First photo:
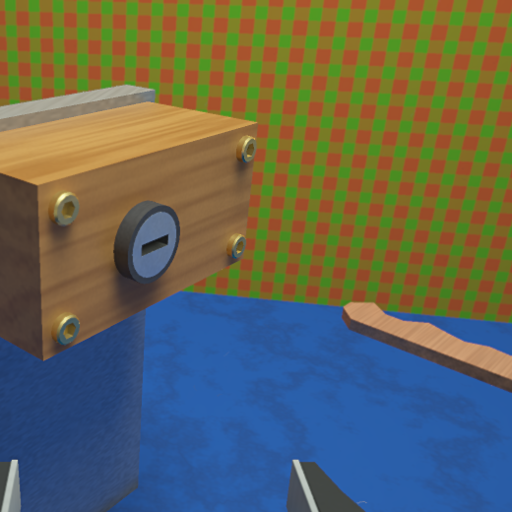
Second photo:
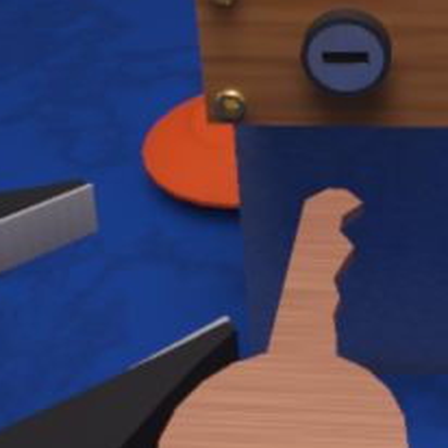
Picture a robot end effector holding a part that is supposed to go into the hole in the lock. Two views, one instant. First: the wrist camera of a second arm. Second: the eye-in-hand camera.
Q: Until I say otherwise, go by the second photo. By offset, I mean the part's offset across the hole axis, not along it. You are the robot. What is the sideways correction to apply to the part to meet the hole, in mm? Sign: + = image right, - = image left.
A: -1.9 mm

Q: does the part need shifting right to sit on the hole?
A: no

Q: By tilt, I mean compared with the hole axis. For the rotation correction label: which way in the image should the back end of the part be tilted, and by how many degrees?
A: Right, 2.2°

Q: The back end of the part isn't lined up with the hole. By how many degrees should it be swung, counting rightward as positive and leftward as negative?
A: +2.2°
